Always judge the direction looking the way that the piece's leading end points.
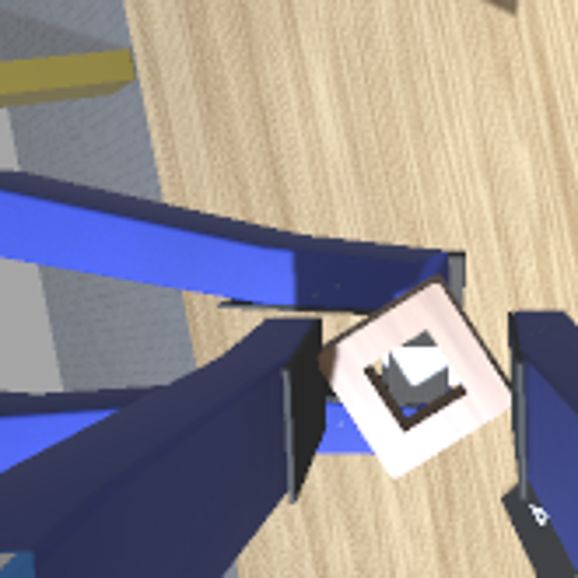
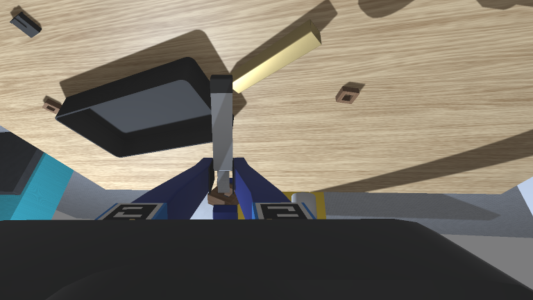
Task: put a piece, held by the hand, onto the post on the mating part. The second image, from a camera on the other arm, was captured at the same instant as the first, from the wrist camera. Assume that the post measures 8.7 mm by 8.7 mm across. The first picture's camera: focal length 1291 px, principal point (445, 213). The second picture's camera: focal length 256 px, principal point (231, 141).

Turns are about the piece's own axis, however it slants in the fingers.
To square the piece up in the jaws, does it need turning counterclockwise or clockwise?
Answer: Clockwise
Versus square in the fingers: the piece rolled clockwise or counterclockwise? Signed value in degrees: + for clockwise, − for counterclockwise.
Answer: -31
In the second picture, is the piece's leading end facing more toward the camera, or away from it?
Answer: Toward
